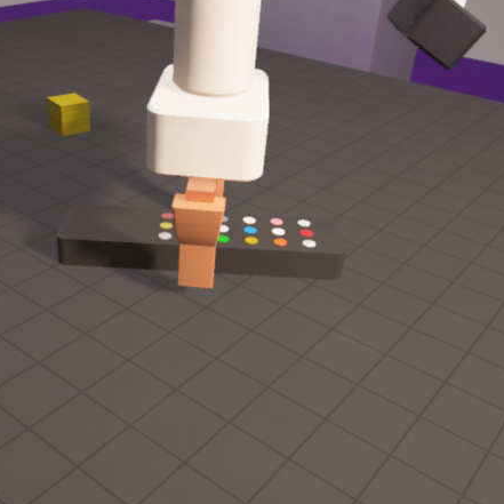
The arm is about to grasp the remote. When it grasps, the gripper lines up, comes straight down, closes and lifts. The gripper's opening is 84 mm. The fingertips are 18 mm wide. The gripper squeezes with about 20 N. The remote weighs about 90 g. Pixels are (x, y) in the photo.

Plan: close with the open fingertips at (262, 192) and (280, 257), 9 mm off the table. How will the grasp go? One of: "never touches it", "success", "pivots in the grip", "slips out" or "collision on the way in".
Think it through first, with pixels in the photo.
Way in: a finger hits the remote at (299, 251).
Answer: collision on the way in
